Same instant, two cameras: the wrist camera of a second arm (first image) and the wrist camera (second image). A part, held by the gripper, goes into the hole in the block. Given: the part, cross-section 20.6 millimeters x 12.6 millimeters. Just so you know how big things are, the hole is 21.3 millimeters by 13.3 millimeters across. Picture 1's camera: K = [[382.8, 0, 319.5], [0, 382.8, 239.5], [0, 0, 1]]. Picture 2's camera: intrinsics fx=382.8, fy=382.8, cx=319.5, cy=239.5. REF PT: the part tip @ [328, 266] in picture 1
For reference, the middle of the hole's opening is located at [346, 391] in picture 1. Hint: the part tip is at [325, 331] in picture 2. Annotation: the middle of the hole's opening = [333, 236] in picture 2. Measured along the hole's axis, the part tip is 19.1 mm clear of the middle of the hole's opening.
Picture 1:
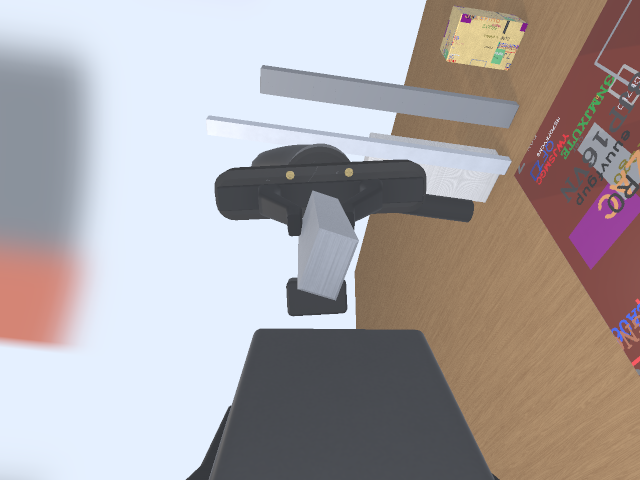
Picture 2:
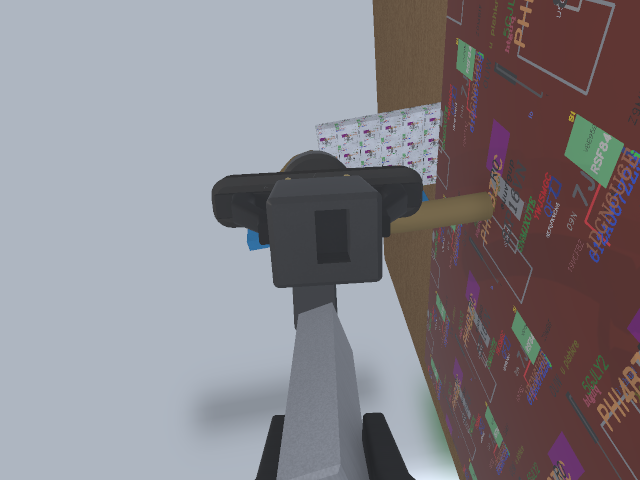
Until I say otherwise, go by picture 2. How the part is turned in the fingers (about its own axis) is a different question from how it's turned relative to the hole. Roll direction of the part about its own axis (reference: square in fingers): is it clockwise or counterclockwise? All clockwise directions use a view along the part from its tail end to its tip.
Counterclockwise

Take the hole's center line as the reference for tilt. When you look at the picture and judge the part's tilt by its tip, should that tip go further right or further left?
The tip should go further left.

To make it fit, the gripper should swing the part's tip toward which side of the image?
Left

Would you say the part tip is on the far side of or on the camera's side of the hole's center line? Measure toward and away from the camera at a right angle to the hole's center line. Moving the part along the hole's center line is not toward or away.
Far side

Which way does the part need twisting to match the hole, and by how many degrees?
Clockwise, 18°

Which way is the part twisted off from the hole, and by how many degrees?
Counterclockwise, 18°

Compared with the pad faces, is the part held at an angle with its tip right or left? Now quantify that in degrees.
Right, 3 degrees
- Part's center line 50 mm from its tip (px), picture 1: [319, 224]
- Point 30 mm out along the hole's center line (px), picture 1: [340, 333]
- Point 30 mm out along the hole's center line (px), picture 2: [340, 263]
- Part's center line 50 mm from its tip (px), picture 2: [327, 440]
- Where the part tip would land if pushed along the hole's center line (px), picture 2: [323, 307]
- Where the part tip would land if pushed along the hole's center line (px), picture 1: [329, 293]

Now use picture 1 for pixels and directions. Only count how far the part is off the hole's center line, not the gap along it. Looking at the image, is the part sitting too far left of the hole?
Yes

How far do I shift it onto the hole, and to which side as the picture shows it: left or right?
2.3 mm to the right

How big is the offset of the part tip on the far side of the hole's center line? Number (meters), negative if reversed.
-0.0298
